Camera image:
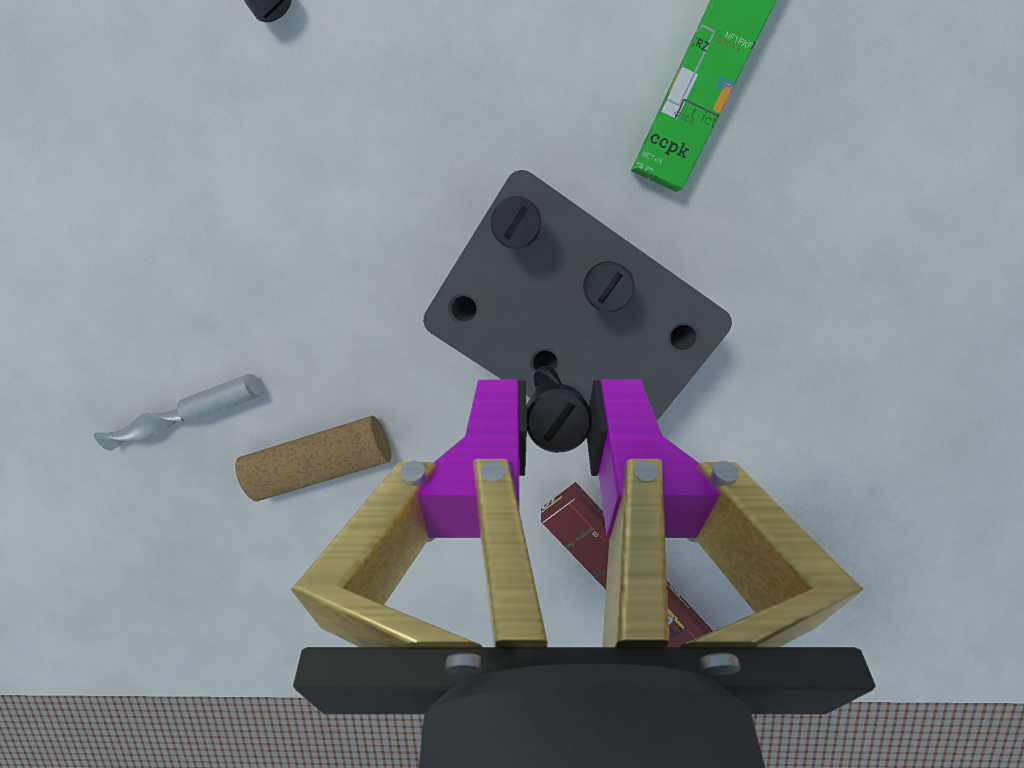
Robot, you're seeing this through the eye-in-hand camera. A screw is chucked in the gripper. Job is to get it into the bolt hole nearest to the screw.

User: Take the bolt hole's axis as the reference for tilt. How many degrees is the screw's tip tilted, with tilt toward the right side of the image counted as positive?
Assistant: -3°
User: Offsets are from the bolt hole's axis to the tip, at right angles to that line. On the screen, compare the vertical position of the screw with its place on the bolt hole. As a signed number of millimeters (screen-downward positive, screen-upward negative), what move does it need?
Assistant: +0.8 mm
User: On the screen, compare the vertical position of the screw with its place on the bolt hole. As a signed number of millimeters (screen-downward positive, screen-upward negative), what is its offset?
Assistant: -0.8 mm
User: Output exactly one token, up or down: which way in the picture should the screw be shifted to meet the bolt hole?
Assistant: down
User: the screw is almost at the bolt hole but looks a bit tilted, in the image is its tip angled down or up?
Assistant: its tip is angled down.
